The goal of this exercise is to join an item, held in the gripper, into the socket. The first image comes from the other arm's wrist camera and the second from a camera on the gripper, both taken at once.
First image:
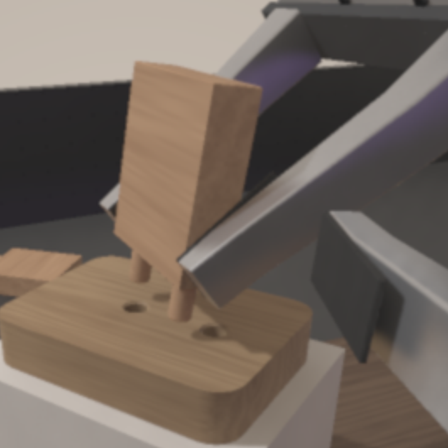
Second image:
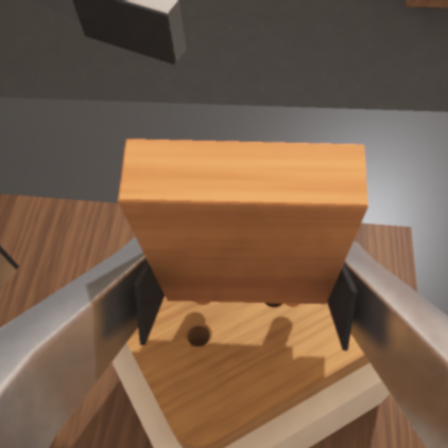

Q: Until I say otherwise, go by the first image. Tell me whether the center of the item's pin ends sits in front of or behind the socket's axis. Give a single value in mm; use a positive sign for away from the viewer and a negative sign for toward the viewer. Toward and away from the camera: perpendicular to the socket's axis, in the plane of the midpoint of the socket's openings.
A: 1.5
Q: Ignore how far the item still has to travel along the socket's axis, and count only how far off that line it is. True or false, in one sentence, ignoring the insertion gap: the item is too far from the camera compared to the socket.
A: True, it is too far from the camera.
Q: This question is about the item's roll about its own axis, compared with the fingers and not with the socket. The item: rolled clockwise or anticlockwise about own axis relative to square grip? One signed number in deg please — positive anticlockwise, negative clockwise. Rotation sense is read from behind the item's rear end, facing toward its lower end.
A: 0
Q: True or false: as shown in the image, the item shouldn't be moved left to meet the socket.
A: True
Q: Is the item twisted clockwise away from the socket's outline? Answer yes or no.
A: Yes
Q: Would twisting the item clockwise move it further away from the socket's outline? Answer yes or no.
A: Yes
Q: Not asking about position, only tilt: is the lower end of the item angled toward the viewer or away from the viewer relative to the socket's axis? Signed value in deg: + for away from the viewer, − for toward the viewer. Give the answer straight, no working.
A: -2
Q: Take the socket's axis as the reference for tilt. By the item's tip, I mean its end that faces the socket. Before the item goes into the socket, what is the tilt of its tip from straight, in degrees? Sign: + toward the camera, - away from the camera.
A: +2°
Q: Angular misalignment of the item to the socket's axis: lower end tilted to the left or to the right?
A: left
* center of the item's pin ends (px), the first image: (158, 297)
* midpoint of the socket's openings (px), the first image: (173, 317)
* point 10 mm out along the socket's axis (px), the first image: (174, 291)
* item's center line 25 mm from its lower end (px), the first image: (169, 227)
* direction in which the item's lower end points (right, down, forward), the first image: [-0.13, 0.90, 0.42]
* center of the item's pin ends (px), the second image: (247, 296)
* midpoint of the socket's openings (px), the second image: (237, 315)
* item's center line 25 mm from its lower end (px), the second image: (247, 267)
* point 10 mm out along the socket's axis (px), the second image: (236, 302)
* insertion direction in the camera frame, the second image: [-0.04, 0.45, 0.89]
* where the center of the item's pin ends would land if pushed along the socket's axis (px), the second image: (247, 305)
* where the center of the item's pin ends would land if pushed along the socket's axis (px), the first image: (158, 315)
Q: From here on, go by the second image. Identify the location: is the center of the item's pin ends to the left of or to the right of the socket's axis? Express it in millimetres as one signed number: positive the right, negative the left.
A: 3.8
